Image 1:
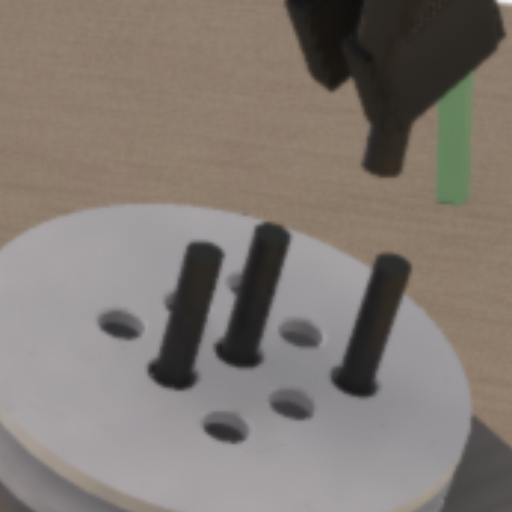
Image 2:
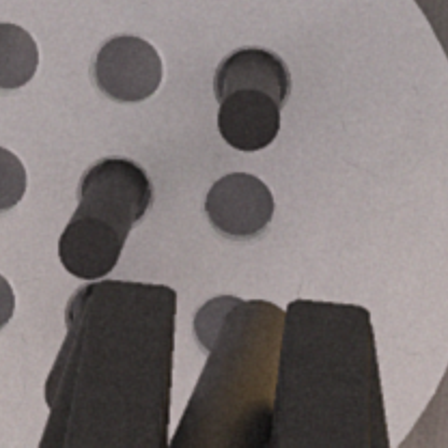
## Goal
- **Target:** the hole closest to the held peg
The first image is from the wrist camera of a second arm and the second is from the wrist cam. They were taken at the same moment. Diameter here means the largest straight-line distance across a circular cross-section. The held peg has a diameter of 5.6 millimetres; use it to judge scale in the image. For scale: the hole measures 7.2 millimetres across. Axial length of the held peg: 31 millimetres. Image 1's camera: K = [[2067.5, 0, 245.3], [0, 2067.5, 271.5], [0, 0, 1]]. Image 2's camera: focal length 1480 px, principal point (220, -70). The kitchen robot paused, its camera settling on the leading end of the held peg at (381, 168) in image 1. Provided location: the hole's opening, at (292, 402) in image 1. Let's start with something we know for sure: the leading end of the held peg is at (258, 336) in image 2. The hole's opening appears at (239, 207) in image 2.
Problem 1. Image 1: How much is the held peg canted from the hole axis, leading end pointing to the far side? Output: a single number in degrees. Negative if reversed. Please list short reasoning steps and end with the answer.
If it were straight, the held peg would be seen about 60° from end-on
It's seen about 64° from end-on
Its rear end leans 64 - 60 = 4° to the far side, so its leading end points to the near side
So: -4
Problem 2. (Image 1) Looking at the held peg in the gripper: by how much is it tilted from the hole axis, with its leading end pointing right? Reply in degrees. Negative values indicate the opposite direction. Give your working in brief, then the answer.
Leading end at (381, 168)
10 mm back along its center line: (396, 102)
If it were straight, that would be at (401, 105)
The difference has a component of 5.6 px left
At about 7.5 px/mm, that's 5.6 / 7.5 = 0.7 mm
Its rear end leans asin(0.7 / 10) = 4° that way, so its leading end points right
So: 4
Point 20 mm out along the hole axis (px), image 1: (325, 294)
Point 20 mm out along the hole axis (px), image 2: (234, 258)
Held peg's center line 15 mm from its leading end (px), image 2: (233, 407)
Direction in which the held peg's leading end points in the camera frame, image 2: [0.13, -0.03, 0.99]
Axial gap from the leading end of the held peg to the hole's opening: 43.0 mm
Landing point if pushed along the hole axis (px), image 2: (262, 204)
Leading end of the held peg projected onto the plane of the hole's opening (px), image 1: (305, 410)
